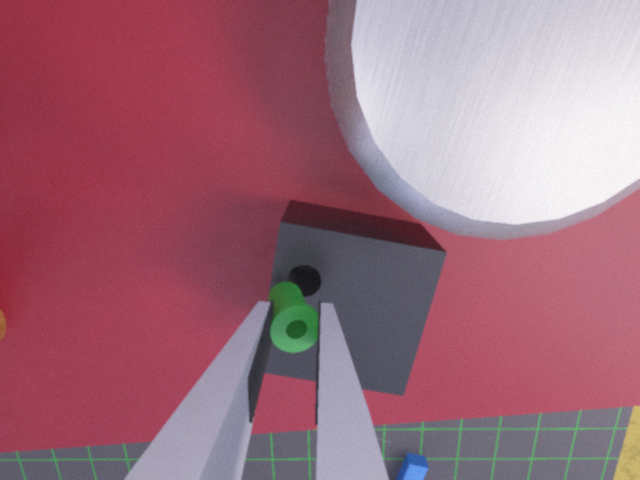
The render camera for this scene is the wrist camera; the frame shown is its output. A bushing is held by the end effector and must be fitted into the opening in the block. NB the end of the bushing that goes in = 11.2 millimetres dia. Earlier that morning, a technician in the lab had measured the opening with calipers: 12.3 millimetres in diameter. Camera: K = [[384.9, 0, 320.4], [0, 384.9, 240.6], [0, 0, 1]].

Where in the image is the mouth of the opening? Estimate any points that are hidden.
[304, 281]
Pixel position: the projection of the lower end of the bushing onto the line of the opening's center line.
[303, 288]
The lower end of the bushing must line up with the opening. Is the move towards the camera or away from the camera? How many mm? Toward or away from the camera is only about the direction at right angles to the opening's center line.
towards, 4.2 mm
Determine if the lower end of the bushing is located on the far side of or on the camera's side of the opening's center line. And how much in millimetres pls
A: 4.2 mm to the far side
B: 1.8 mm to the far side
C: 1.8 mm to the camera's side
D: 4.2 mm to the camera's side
A
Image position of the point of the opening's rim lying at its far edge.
[301, 296]
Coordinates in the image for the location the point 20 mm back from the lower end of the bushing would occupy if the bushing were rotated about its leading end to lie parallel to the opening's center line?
[277, 327]
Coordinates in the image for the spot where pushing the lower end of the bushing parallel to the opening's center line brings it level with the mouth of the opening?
[286, 289]
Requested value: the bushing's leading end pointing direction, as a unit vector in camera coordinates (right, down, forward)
[-0.24, -0.30, 0.92]
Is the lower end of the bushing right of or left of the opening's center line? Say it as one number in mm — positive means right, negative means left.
-5.5
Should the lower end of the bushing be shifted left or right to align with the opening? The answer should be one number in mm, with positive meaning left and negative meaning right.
-5.5
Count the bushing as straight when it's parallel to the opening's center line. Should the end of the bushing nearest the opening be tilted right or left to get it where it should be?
right
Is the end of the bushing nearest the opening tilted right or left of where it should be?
left
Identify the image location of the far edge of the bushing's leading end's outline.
[282, 311]
